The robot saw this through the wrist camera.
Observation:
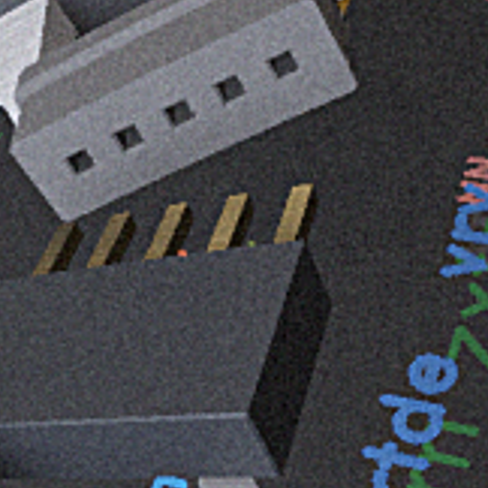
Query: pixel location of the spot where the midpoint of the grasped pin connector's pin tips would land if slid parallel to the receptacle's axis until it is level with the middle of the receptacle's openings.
[180, 116]
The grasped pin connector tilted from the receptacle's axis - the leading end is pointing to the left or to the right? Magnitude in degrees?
right, 17 degrees
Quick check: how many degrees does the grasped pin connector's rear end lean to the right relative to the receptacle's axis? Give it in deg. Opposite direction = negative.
-17
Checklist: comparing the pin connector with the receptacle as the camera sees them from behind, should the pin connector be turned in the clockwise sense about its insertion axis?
No
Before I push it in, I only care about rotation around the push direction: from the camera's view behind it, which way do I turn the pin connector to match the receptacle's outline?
Counterclockwise
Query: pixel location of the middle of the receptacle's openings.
[179, 115]
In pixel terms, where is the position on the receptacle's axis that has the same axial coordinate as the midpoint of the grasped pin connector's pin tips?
[181, 209]
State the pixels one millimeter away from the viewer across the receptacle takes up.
6.3
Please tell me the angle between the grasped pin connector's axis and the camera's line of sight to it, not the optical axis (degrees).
44 degrees
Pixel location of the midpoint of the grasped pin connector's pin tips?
[182, 211]
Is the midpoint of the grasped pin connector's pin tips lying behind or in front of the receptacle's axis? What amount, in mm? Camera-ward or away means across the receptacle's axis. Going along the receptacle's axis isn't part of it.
behind, 0.3 mm
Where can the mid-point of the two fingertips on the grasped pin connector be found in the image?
[66, 410]
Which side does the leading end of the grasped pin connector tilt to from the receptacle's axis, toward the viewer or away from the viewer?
toward
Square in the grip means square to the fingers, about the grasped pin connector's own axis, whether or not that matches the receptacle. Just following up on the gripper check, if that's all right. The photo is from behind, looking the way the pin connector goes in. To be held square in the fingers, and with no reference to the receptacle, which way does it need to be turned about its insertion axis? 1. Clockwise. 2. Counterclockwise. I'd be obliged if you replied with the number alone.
1
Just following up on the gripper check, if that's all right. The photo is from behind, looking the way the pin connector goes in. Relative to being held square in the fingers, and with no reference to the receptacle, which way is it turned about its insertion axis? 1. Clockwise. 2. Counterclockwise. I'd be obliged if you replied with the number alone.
2
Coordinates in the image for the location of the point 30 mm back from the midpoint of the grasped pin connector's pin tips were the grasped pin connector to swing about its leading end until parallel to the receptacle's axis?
[183, 382]
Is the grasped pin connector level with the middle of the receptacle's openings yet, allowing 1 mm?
no
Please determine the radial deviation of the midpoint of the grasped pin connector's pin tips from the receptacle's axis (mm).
0.3 mm
